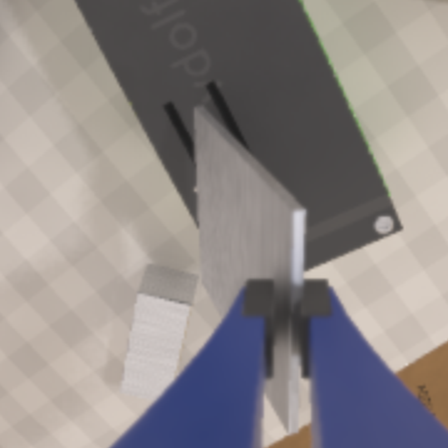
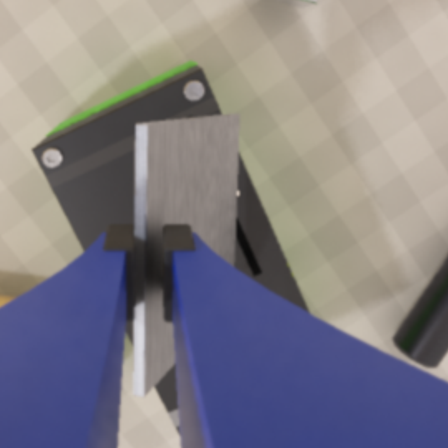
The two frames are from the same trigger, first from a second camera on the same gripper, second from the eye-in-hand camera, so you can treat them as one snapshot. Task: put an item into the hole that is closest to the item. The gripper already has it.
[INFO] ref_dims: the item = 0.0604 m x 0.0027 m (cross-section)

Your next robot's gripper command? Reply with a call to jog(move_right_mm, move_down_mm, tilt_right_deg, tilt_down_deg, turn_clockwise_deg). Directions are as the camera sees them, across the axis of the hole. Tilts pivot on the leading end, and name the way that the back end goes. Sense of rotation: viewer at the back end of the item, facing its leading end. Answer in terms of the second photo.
jog(-1.5, 0.0, 21, 4, -25)
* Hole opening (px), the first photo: (210, 183)
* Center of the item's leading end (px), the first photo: (201, 198)
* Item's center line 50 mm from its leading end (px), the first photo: (253, 273)
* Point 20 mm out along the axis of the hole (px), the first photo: (204, 205)
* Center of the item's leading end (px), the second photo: (232, 208)
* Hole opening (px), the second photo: (223, 198)
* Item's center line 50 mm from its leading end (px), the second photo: (182, 238)
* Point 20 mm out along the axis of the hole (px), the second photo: (229, 213)
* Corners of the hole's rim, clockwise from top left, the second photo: (182, 120), (191, 115), (262, 273), (253, 277)
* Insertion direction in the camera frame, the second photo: [0.01, -0.25, 0.97]
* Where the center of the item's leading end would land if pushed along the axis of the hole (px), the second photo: (227, 198)
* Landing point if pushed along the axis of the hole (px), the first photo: (205, 184)
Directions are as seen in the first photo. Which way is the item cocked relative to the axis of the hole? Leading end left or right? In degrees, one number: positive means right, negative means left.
-21.1
